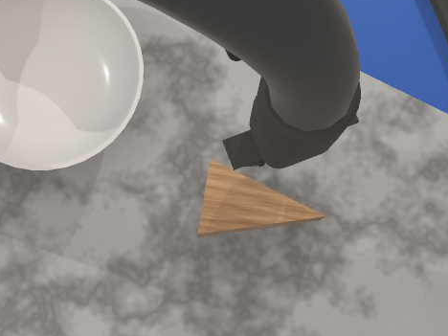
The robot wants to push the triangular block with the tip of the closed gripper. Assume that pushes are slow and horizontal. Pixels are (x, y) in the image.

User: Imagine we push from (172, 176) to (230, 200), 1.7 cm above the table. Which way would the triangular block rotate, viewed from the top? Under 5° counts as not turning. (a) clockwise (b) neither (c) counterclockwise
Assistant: b
